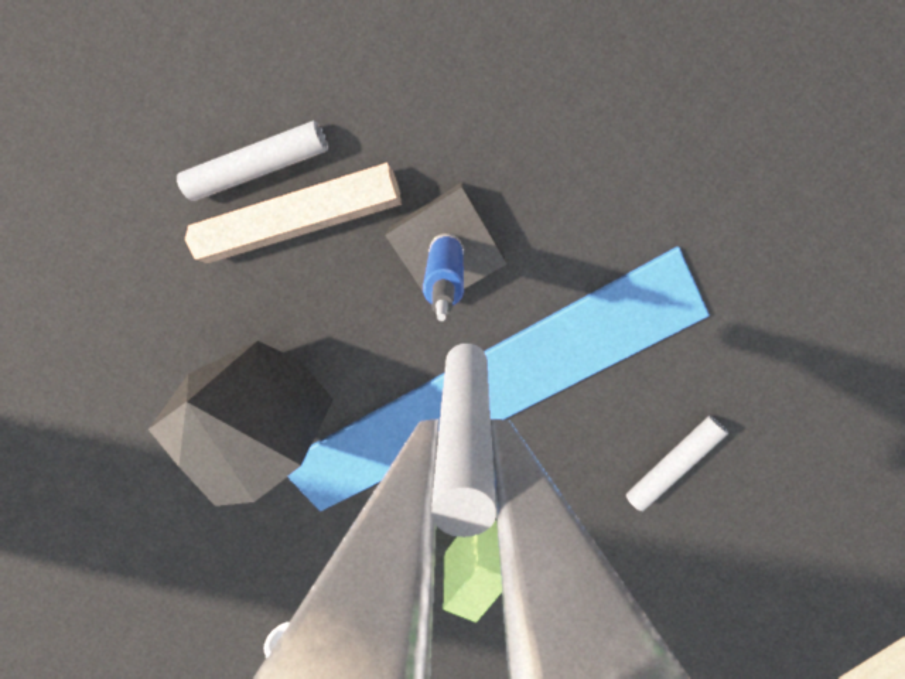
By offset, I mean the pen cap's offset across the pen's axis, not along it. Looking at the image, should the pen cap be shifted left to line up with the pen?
Yes
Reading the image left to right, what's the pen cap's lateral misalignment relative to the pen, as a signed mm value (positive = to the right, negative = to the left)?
+6 mm
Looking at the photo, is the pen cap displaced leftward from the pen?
No
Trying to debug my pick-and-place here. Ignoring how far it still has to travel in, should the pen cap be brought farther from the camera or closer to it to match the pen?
Closer
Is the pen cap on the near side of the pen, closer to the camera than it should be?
No
